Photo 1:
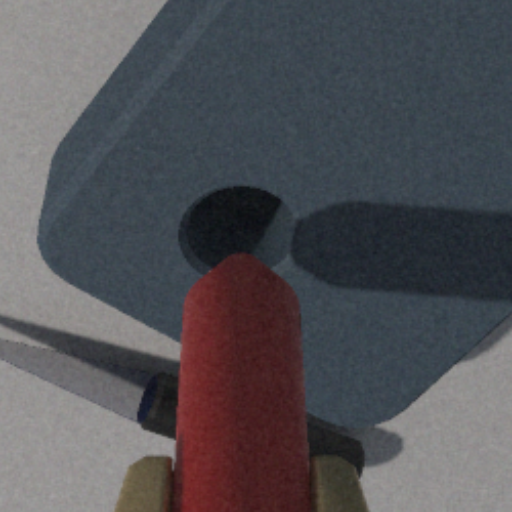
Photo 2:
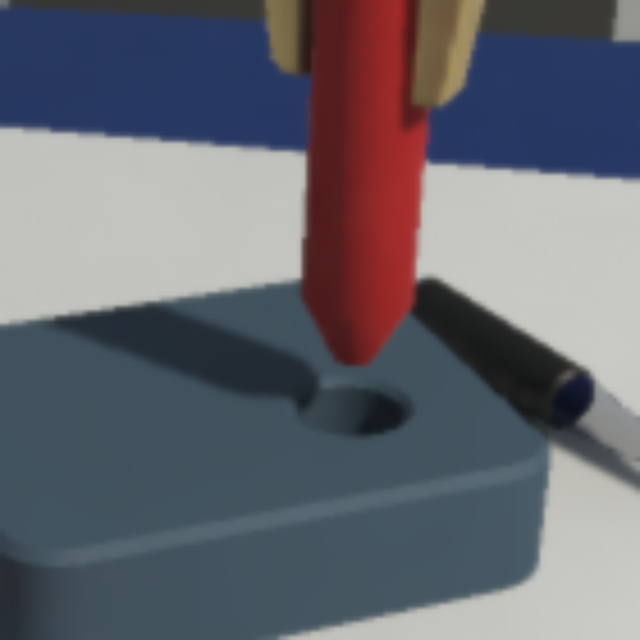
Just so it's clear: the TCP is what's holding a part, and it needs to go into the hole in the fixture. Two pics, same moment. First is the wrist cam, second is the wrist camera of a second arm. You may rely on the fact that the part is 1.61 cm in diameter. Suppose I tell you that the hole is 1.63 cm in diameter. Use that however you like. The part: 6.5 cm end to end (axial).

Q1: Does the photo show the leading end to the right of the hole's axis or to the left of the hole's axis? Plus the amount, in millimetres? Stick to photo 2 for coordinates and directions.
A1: 0.0 mm
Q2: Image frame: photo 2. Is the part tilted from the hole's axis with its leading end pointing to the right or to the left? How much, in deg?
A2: 0°
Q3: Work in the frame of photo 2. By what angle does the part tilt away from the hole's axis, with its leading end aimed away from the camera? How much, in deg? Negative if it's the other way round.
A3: 0
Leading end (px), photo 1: x=241, y=269
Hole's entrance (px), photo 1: x=241, y=236
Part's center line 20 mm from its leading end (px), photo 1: x=241, y=362
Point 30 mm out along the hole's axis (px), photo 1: x=242, y=373
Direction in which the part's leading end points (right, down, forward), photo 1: [0.00, -0.61, 0.79]
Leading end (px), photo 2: x=353, y=357
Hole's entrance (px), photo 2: x=349, y=405
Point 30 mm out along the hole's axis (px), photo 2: x=361, y=211
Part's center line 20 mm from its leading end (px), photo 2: x=361, y=227
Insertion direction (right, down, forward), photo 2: [-0.04, 0.82, 0.57]
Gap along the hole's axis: 7.7 mm
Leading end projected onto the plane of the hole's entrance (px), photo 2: x=350, y=405
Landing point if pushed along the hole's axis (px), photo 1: x=241, y=236
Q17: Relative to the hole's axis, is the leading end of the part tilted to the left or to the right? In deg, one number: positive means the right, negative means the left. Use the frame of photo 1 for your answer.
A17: 0
